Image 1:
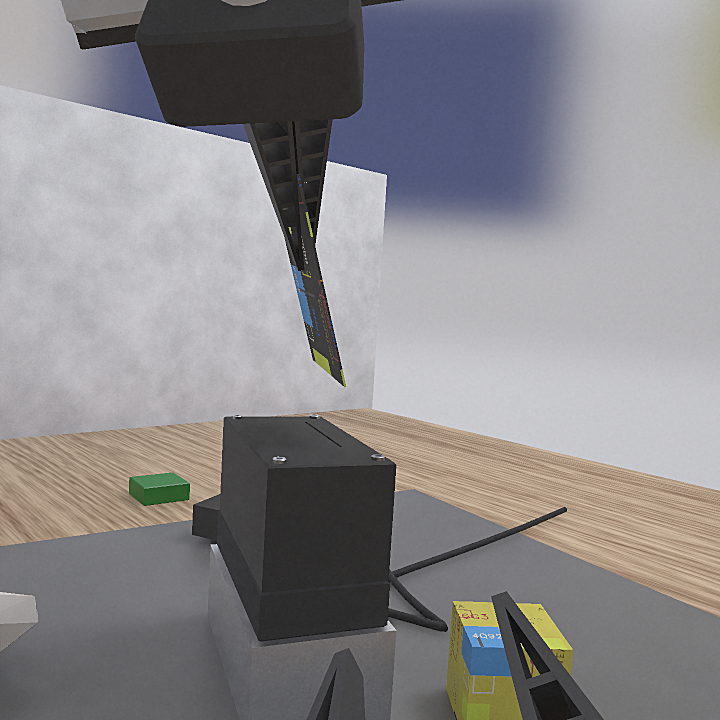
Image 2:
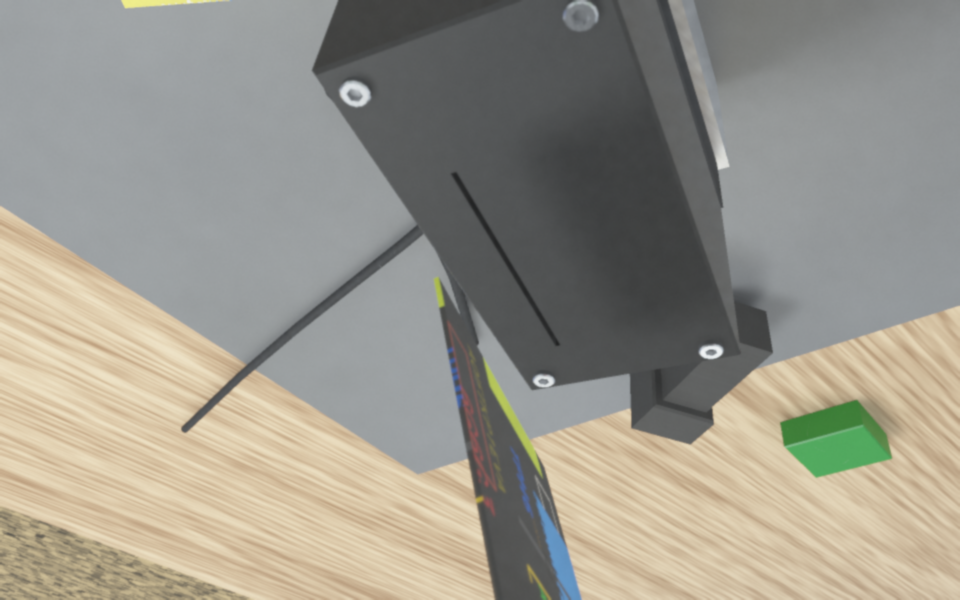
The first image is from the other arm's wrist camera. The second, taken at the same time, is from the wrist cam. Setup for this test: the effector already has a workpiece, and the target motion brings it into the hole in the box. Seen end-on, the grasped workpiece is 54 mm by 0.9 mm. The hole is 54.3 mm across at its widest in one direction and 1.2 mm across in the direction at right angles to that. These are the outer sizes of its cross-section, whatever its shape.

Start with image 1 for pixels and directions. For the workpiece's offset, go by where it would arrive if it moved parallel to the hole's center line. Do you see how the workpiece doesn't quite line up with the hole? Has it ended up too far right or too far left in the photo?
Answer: It's ended up too far right.
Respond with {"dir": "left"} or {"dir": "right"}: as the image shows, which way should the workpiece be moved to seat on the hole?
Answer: {"dir": "left"}
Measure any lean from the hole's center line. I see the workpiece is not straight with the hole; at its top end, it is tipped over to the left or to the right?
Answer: It is tipped to the left.
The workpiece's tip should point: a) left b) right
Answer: a
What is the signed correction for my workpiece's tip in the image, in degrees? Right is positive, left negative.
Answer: -15°
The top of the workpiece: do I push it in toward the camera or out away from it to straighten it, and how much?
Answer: Out away from the camera, 10 degrees
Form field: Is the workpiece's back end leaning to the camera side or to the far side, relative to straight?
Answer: The back end leans 10° to the camera side.
